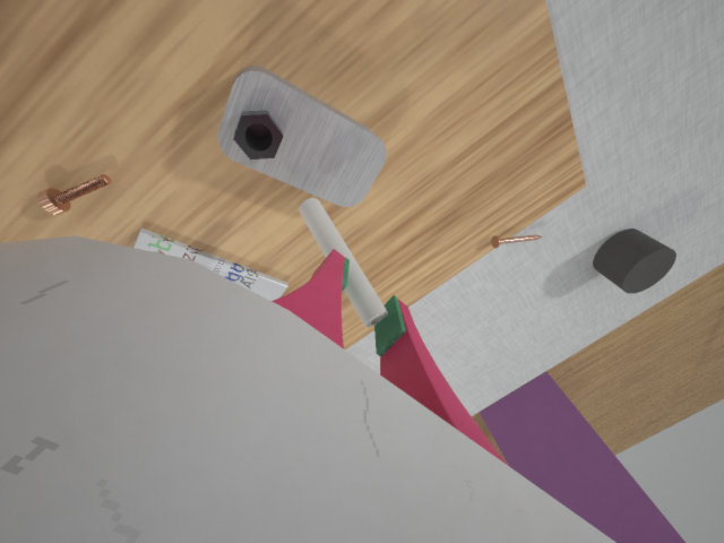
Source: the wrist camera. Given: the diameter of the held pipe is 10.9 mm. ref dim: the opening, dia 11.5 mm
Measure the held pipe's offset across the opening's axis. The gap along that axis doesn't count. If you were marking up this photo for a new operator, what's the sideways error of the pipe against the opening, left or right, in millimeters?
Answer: Right, 17.2 mm

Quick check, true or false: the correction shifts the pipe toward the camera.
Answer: True

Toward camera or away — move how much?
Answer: 31.7 mm toward the camera.

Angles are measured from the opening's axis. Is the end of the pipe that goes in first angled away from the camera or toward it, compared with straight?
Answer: toward

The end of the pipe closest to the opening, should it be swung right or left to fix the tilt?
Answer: It should be swung right.

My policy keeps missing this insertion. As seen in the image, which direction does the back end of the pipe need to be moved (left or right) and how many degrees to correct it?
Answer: Left, 15 degrees

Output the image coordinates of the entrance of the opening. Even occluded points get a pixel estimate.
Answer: (258, 137)

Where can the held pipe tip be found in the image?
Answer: (309, 206)

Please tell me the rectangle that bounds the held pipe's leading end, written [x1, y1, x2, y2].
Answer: [299, 198, 319, 214]

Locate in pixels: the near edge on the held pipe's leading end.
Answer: (309, 198)

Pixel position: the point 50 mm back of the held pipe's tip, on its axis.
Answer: (358, 289)

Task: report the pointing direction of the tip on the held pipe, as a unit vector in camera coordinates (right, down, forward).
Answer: [-0.48, -0.78, 0.40]

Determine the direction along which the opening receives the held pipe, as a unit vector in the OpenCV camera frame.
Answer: [-0.24, -0.59, 0.77]

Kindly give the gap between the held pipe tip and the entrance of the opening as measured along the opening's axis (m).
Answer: 0.0076 m

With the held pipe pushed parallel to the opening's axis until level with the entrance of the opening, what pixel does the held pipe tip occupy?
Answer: (307, 199)

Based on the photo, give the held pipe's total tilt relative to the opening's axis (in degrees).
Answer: 28 deg
